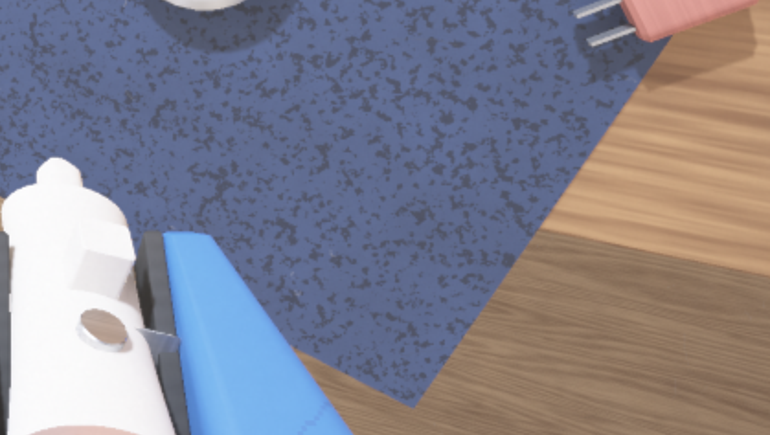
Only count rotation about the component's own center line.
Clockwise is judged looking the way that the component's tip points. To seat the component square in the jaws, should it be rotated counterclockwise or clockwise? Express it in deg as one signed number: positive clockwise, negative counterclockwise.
-17
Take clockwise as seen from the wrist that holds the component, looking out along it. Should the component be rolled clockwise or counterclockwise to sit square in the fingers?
counterclockwise
